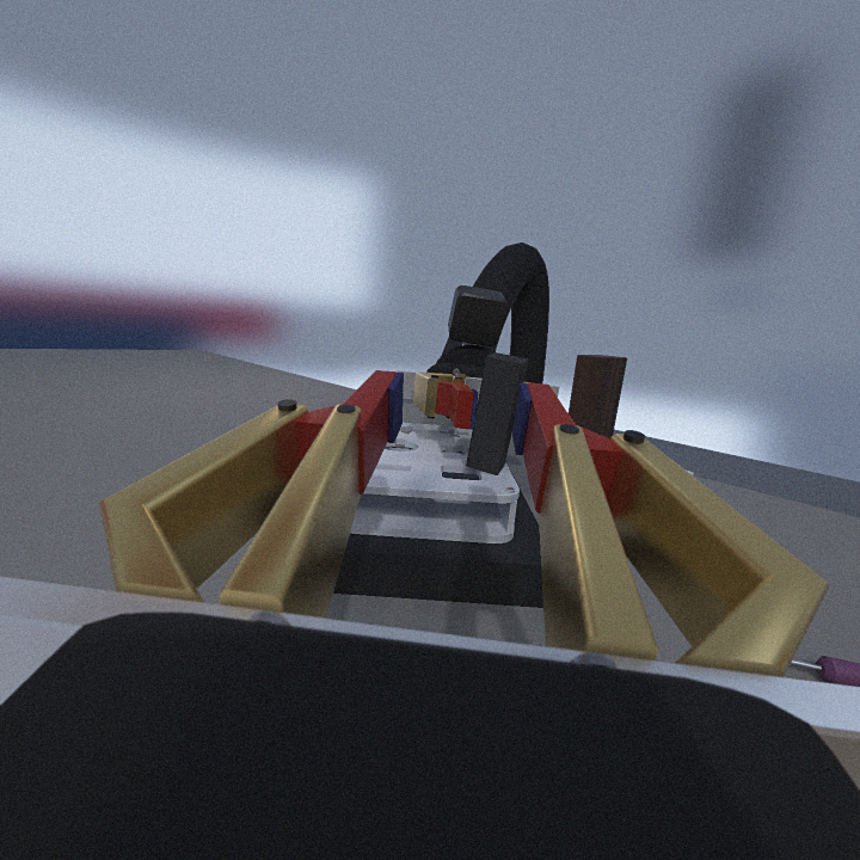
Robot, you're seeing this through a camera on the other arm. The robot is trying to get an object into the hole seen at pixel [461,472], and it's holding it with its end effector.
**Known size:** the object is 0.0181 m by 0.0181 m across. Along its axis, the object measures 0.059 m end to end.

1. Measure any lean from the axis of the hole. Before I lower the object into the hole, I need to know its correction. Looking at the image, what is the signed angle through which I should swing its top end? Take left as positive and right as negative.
4.7°
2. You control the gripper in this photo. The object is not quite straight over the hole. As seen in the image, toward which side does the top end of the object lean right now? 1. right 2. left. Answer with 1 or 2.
1
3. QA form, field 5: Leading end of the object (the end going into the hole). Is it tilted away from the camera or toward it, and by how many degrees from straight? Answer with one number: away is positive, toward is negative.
5.9°
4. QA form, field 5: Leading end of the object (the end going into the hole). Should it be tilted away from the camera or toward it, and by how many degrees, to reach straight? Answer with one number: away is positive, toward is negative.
-5.9°
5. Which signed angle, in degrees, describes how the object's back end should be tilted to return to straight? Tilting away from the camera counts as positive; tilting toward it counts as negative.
+5.9°
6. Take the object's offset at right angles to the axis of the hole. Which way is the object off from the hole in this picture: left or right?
right
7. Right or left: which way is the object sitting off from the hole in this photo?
right
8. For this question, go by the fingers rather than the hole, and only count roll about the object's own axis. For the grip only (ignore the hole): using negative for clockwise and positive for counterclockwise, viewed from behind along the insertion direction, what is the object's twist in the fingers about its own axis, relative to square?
-21.8°
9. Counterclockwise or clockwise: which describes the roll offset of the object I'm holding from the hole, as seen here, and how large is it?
Clockwise, 21.8°.
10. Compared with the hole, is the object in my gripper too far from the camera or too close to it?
It's too far from the camera.
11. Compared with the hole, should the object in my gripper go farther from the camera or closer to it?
It should go closer to the camera.
